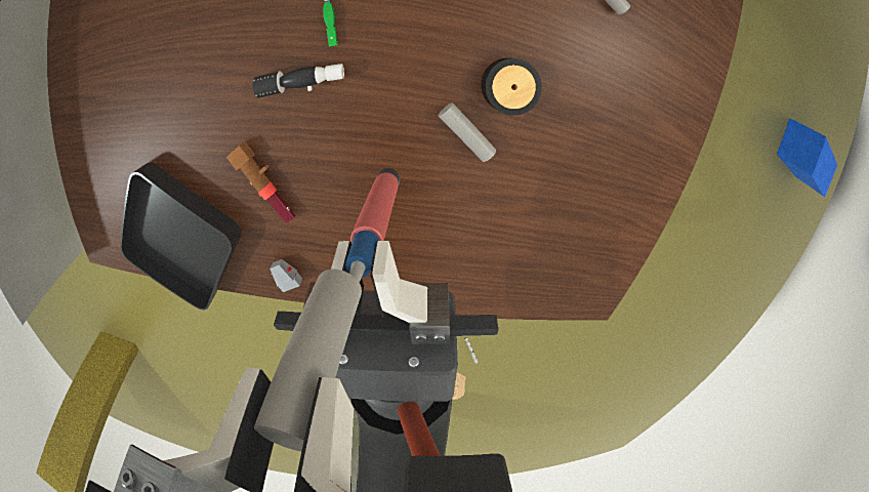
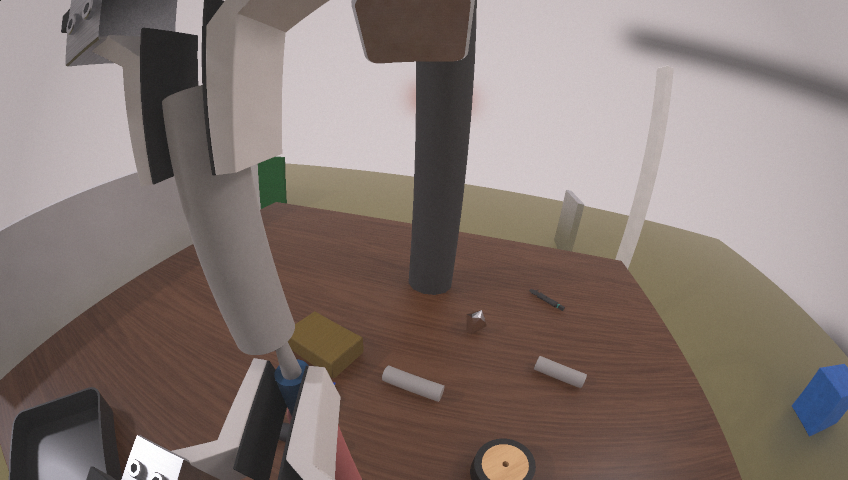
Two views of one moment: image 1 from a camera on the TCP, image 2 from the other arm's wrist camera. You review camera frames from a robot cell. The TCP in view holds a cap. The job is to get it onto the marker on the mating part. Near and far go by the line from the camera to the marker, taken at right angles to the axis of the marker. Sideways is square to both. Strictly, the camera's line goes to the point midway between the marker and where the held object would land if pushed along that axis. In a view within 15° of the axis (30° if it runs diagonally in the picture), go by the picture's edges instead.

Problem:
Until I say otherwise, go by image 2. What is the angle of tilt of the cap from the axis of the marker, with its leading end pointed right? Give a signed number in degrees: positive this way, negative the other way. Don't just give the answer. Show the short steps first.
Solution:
Leading end at [265, 333]
50 mm back along its center line: [202, 110]
If it were straight, that would be at [217, 106]
The difference has a component of 15.6 px left
At about 5.15 px/mm, that's 15.6 / 5.15 = 3.0 mm
Its tail end leans asin(3.0 / 50) = 3° that way, so its leading end points right
Answer: 3

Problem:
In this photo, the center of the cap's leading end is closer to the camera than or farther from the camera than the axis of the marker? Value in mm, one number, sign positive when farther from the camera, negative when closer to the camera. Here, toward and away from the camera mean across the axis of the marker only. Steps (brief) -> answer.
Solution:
Image 2: leading end at [265, 333], marker at [279, 339]
Image 1: leading end at [339, 286], marker at [351, 287]
Let g be the gap along the axis, d the offset away from image 2's camera, and s the offset to the right in image 2
s ≈ -2.7 mm
In image 2 it looks 2.3 mm out along the axis: 0.79 g + 0.61 d + 0.01 s = 2.3
In image 1 it looks 1.0 mm out along the axis: 0.69 g - 0.36 d - 0.62 s = 1.0
Solving: g = 0.6 mm, d = 3.0 mm
Answer: 3.0

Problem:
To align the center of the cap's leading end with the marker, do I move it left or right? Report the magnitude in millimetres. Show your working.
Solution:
Leading end at [265, 333], marker at [279, 339]
Gap along the axis ≈ 0.6 mm
Pushed straight on, it lands at [266, 335]
Its miss has a component of 11.0 px left
Scale that way ≈ 4.08 px/mm
Offset = 11.0 / 4.08 = 2.7 mm
Answer: 2.7 mm right

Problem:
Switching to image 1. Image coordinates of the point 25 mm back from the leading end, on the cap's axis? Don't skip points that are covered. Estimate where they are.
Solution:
[316, 346]

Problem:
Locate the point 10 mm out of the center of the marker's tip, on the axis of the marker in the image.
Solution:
[345, 308]

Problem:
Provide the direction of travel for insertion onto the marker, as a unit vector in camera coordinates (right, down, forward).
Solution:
[-0.01, -0.57, 0.82]

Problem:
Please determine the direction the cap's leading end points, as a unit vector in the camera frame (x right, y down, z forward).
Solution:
[0.04, -0.59, 0.81]

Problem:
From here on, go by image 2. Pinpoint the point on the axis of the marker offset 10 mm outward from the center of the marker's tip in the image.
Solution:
[267, 303]

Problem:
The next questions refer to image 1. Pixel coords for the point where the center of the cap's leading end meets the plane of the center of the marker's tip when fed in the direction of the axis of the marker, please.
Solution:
[340, 285]
